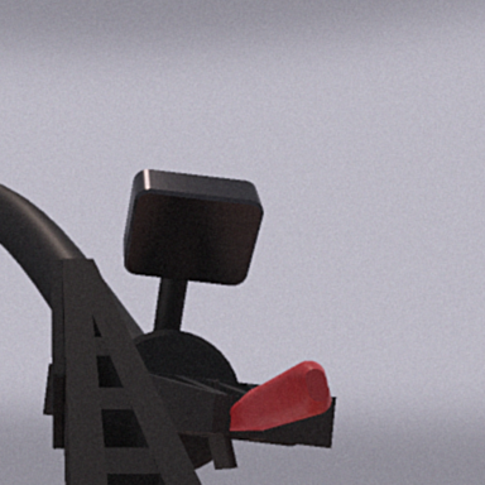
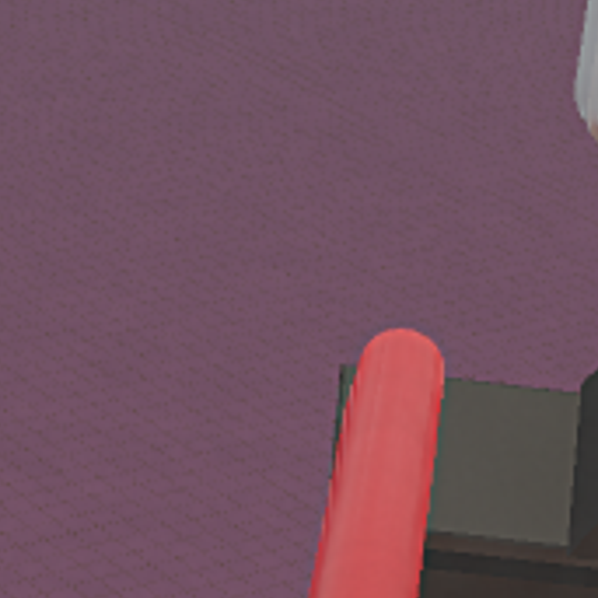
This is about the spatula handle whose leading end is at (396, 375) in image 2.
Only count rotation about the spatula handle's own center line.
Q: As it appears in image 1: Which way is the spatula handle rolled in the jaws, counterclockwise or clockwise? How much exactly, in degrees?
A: Counterclockwise, 16.7°

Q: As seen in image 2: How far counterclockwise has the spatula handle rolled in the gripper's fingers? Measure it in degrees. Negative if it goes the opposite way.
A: -16.7

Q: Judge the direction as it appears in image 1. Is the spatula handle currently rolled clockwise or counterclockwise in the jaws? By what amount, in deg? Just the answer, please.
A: Counterclockwise, 16.7°
